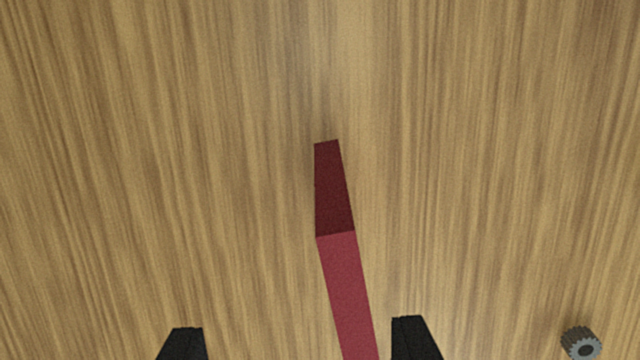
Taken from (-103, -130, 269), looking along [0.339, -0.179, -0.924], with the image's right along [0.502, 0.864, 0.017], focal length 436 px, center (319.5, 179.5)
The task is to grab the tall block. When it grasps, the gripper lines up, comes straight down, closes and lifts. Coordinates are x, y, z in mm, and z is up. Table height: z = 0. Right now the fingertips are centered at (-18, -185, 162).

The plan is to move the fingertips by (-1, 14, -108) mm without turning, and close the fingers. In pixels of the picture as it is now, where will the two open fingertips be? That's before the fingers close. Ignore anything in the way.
(272, 188) and (379, 182)

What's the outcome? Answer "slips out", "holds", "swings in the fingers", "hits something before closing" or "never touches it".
holds

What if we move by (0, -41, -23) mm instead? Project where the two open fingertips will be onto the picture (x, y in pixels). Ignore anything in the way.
(133, 346) and (284, 338)

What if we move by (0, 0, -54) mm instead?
(235, 255) and (369, 248)
